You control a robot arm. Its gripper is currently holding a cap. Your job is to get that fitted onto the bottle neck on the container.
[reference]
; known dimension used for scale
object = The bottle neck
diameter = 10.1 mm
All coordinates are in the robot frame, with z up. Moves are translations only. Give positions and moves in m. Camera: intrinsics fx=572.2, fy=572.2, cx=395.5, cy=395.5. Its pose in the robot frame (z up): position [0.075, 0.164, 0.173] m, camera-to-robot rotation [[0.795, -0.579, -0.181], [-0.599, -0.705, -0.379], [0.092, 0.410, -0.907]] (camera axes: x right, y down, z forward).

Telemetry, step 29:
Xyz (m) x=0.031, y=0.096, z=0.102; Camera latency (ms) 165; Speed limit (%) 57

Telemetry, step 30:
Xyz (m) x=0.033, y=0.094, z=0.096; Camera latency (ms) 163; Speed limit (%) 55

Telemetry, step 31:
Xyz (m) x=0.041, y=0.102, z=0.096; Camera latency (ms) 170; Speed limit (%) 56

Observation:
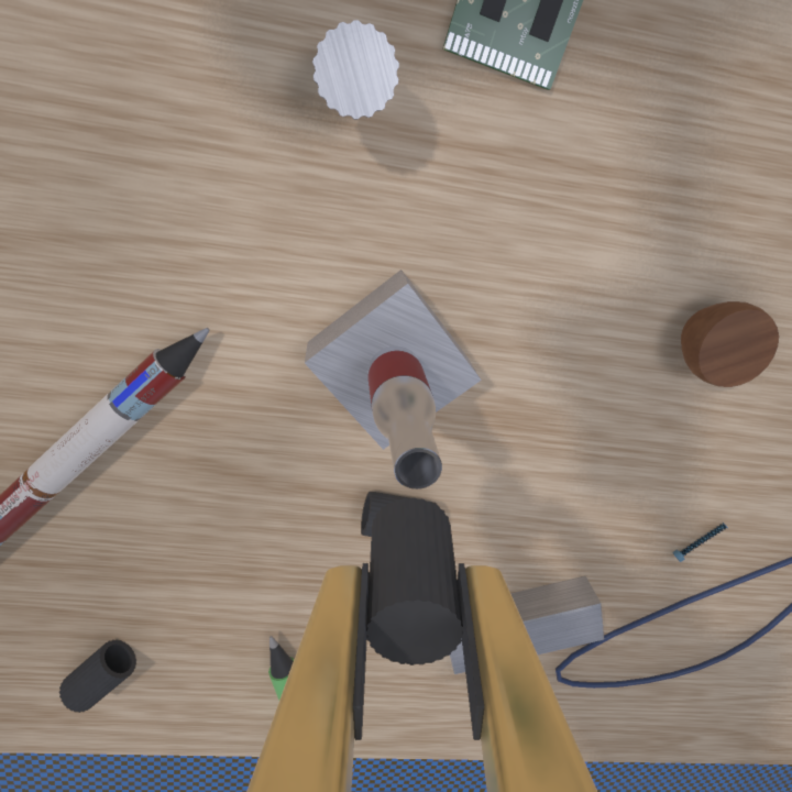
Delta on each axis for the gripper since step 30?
x=0.008, y=0.008, z=0.000
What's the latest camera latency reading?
170 ms
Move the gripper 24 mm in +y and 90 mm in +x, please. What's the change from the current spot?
x=0.090, y=0.024, z=0.000
